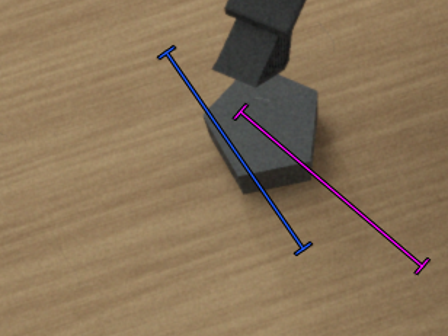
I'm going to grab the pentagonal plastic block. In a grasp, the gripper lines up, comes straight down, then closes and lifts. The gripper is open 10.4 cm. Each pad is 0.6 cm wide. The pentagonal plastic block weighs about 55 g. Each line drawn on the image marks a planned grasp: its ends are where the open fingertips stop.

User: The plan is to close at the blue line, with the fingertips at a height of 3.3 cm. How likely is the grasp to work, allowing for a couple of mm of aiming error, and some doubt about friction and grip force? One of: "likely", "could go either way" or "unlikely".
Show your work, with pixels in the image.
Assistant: Open fingertips: (166, 52) and (303, 248)
Way in: clear.
The fingers overlap it by 0.4 cm from their tips.
Width at the pads: 3.4 cm
Once gripped, the pads press on it about 20° from head-on.
Weight: about 55 g
Center of mass: (265, 132), 1.7 cm horizontally from the middle of where it's gripped
The pads can hold that.
Answer: likely
